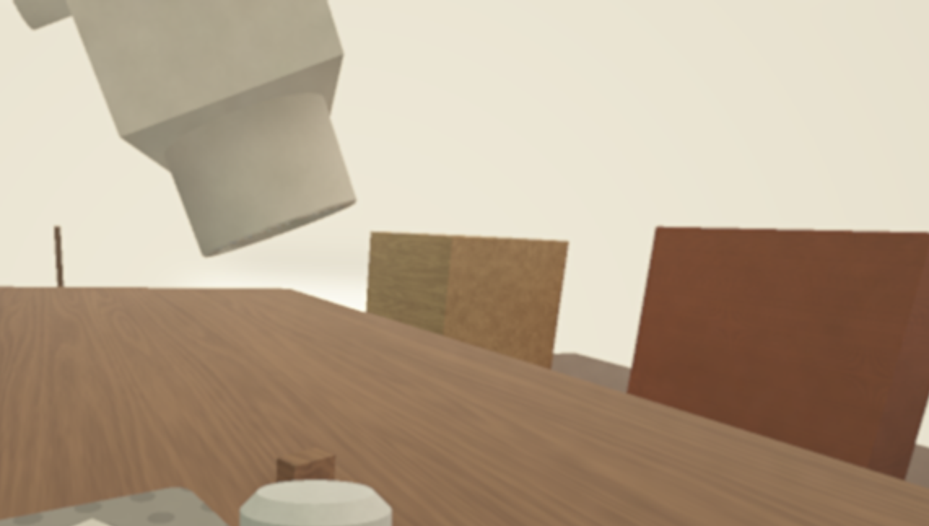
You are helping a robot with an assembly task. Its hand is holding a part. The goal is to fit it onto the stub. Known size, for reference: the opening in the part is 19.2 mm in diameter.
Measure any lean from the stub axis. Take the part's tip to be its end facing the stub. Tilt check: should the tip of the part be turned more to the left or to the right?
left
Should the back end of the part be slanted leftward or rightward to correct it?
It should be slanted rightward.
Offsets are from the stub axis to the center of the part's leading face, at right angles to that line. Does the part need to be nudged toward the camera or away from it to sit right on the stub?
Toward it
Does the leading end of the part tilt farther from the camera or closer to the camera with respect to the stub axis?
Farther
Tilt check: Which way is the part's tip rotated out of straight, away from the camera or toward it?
The tip is rotated 9° away from the camera.
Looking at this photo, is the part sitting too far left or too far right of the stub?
It's sitting too far left.
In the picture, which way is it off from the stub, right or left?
left
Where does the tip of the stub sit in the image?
(315, 491)
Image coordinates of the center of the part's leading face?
(280, 230)
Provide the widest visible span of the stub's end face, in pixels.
117
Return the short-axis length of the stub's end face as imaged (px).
23
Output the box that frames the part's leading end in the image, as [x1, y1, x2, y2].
[202, 202, 357, 258]
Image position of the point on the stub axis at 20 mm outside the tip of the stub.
(315, 321)
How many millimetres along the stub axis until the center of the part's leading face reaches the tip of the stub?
33.9 mm
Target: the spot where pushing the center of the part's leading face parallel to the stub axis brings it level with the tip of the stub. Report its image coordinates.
(280, 469)
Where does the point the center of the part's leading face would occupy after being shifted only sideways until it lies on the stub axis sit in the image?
(315, 201)
